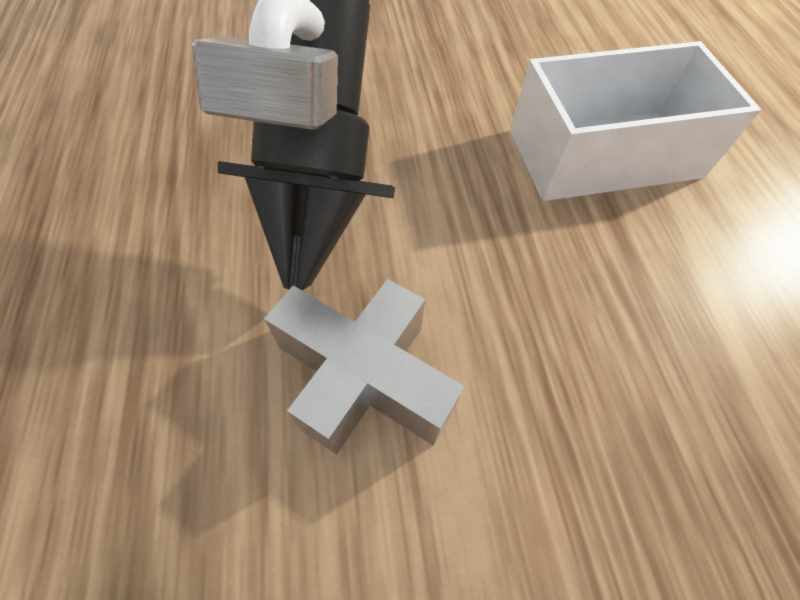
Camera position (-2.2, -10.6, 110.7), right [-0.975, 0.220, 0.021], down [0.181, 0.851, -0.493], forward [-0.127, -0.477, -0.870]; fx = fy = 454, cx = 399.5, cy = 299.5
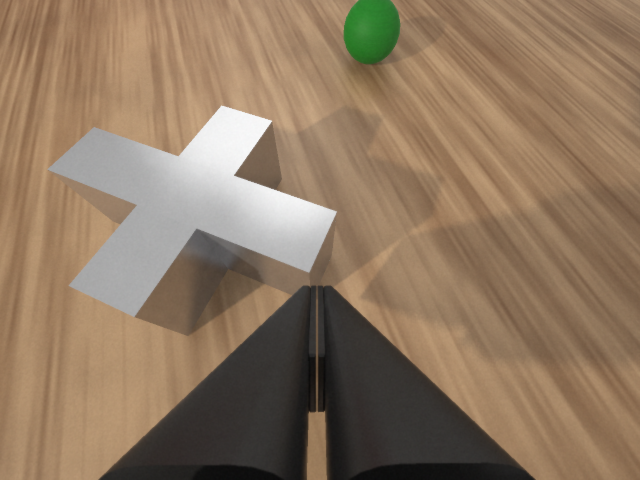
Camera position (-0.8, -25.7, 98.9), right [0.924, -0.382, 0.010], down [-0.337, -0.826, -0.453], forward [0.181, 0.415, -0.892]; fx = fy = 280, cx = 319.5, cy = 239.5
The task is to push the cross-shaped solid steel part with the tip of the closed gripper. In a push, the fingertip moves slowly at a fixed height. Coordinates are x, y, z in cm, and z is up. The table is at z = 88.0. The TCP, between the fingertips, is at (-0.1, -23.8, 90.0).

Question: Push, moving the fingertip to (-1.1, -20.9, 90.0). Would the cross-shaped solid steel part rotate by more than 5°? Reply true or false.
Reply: true
